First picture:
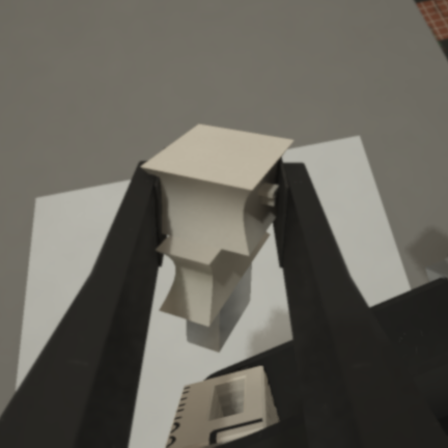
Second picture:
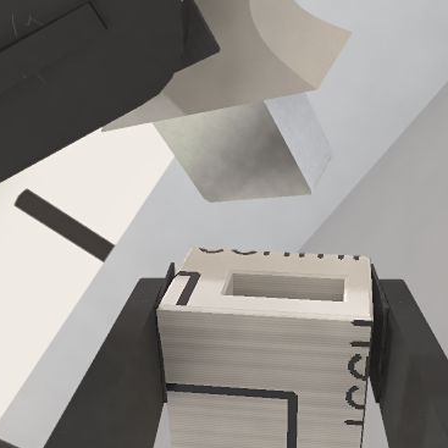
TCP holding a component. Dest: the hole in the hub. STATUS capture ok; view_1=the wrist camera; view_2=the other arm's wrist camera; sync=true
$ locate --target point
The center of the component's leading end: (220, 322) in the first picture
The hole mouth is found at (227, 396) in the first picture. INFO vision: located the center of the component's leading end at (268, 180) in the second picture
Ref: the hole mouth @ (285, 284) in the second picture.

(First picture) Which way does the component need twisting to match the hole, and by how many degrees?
Counterclockwise, 24°
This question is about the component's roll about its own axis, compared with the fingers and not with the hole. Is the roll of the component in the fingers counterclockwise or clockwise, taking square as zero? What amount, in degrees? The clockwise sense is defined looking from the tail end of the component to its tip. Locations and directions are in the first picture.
clockwise, 24°
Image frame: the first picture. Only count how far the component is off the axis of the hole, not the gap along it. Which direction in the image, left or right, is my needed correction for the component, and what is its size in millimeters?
Left, 3.7 mm
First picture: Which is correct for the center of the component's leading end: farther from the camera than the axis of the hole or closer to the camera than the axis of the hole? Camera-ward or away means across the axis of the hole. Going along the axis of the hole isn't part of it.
closer
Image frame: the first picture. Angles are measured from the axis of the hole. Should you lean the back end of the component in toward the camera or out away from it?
away
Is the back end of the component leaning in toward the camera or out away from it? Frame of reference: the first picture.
toward
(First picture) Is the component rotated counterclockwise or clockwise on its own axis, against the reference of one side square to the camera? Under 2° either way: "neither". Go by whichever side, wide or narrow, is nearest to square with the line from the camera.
clockwise
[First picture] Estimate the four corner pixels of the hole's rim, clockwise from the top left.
(214, 383), (244, 376), (242, 411), (207, 420)
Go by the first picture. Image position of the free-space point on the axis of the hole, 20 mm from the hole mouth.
(207, 327)
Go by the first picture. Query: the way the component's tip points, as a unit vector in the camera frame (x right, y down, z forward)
[-0.01, 0.89, 0.46]
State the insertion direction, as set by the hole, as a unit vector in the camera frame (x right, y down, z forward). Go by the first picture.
[0.28, 0.96, 0.03]
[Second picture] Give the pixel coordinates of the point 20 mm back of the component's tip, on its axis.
(205, 72)
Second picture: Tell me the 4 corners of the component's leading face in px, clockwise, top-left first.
(232, 168), (331, 156), (311, 194), (210, 202)
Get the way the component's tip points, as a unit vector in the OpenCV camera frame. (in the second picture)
[0.43, 0.63, 0.64]
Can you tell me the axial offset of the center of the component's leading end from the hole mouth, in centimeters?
2.11 cm
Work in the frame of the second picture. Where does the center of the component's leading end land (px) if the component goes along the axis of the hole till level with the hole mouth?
(269, 295)
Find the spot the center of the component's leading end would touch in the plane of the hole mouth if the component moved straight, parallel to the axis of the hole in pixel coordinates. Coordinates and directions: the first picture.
(241, 397)
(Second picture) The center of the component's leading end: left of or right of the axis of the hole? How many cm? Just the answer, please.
left, 0.30 cm
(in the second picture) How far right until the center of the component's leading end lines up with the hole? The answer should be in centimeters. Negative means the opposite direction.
0.30
